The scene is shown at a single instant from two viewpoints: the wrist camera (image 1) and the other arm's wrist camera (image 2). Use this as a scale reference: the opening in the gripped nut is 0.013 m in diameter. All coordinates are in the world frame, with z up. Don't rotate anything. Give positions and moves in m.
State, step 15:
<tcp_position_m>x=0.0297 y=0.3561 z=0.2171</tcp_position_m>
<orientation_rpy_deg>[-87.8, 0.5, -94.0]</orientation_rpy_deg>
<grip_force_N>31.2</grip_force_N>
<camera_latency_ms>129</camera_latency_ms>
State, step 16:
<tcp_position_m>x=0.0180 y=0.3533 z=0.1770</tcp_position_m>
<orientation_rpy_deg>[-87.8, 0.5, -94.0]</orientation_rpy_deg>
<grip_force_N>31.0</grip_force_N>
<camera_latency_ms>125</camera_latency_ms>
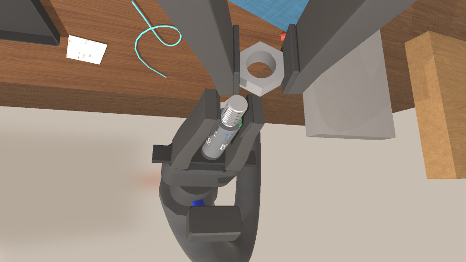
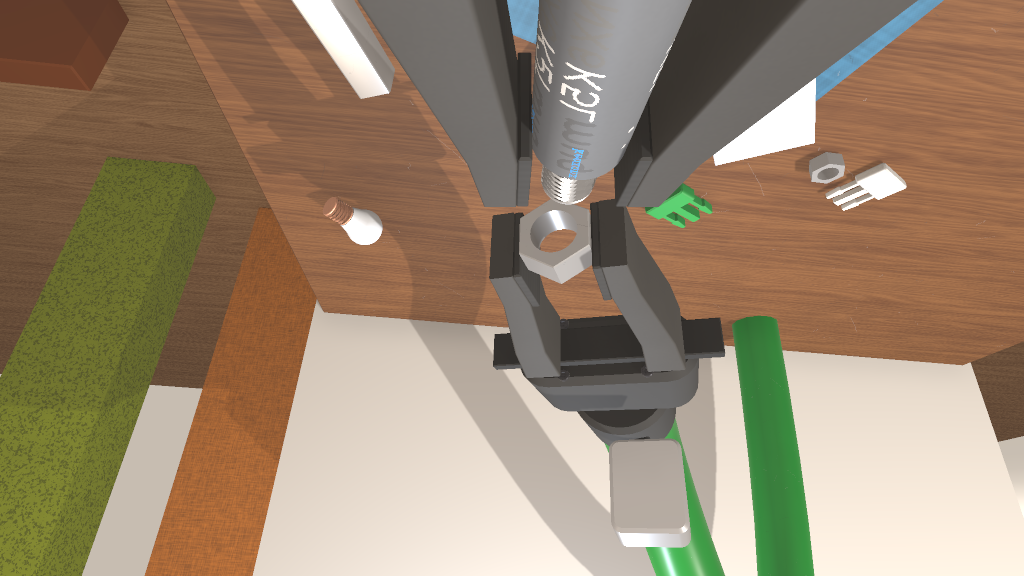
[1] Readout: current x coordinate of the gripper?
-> 0.0180
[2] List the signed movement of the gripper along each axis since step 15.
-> x=-0.0117 y=-0.0028 z=-0.0401
